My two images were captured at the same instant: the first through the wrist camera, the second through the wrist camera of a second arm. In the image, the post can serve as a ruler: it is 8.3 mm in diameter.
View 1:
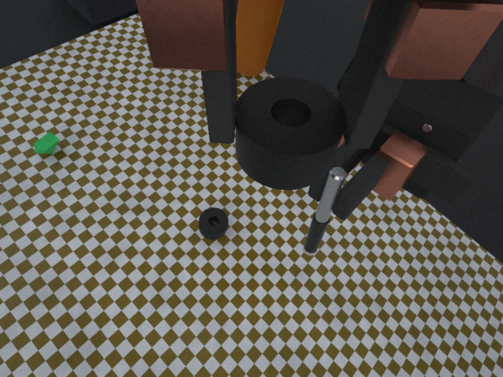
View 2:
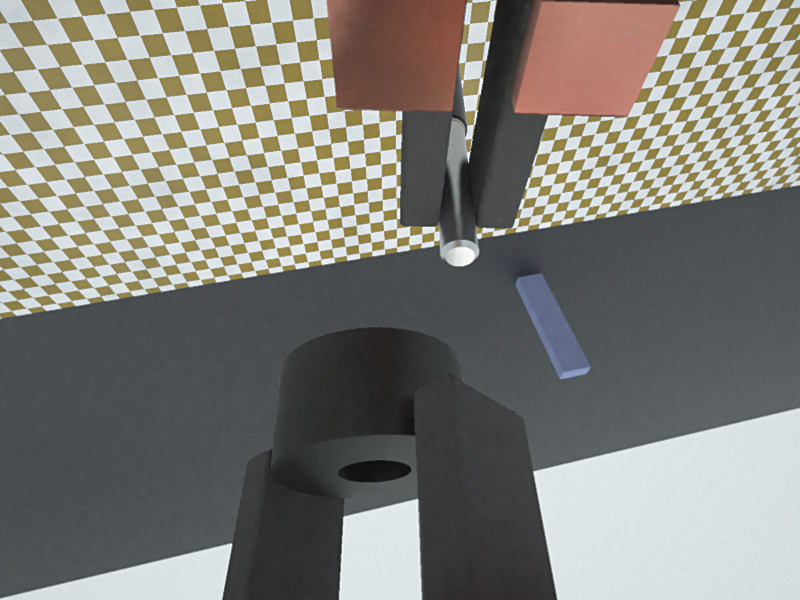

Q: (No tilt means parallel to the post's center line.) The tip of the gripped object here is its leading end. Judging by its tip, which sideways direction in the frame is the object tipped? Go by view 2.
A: Left
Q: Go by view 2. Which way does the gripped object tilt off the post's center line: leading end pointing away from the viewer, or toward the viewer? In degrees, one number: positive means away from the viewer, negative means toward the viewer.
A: 0
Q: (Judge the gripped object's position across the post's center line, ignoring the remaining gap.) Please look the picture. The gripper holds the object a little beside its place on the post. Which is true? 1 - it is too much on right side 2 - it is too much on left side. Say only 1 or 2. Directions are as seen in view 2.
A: 2
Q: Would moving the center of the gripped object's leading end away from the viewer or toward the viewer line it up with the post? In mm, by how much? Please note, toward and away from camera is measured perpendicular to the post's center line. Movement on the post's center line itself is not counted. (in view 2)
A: toward, 20 mm
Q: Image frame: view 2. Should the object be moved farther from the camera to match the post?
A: No
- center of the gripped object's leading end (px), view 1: x=283, y=150
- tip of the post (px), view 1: x=338, y=171
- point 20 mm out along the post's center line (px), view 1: x=349, y=142
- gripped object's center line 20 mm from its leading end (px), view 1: x=290, y=115
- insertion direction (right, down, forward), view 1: [0.01, 0.57, 0.82]
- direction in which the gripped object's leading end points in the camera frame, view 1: [-0.04, 0.54, 0.84]
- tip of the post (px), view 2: x=459, y=256
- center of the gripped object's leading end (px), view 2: x=372, y=374
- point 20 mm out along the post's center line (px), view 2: x=466, y=336
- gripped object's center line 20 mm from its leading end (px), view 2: x=374, y=462
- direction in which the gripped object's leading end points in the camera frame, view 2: [-0.06, -0.80, 0.59]
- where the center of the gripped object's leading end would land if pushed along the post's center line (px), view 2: x=375, y=311
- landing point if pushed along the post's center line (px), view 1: x=280, y=175
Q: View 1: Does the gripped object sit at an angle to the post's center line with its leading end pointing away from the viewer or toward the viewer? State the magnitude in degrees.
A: away, 1°
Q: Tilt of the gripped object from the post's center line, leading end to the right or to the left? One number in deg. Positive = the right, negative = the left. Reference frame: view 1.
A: -4
